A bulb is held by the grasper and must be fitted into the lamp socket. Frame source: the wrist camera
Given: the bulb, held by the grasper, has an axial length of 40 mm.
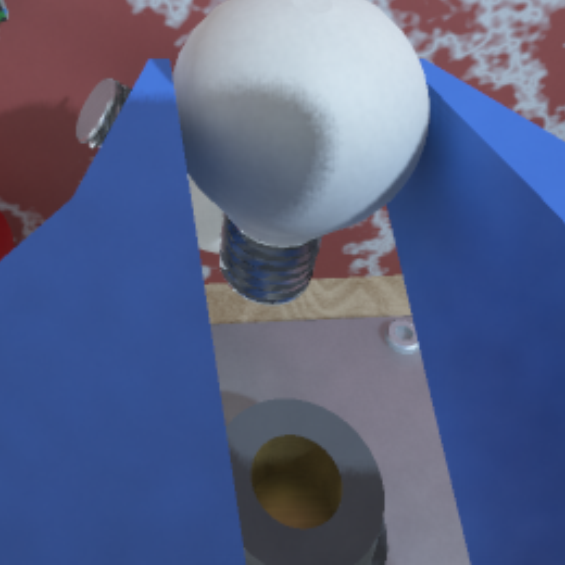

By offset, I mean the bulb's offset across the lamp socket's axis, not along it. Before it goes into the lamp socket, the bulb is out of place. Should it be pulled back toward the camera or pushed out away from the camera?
Pulled back
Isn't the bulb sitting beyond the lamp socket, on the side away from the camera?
Yes
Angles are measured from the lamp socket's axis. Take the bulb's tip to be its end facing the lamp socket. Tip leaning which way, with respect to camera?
Away from the camera.
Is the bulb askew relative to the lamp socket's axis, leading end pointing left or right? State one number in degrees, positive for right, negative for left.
-4
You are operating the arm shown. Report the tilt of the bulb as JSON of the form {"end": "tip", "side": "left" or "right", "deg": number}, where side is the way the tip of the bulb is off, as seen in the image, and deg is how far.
{"end": "tip", "side": "left", "deg": 4}
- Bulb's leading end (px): (264, 266)
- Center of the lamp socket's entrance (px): (296, 479)
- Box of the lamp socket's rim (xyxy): [250, 434, 342, 528]
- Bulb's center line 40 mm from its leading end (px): (311, 5)
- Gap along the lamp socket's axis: 41.1 mm
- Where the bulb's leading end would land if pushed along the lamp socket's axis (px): (254, 436)
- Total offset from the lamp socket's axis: 8.4 mm
